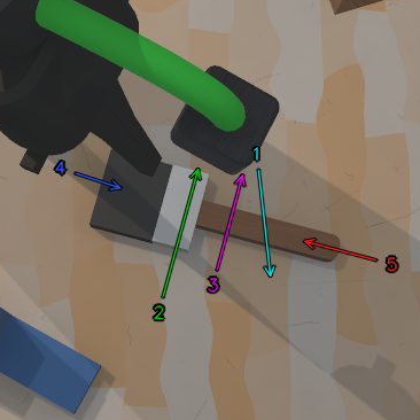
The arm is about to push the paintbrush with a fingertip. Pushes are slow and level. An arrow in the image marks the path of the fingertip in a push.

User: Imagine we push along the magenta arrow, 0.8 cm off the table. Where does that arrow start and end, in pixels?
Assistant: From (217, 269) to (242, 175)

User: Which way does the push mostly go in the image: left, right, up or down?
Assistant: up

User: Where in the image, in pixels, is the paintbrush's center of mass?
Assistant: (191, 212)

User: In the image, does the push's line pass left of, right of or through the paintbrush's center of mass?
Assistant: Right of it

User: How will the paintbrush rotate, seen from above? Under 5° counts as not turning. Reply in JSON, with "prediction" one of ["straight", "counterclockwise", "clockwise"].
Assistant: {"prediction": "counterclockwise"}
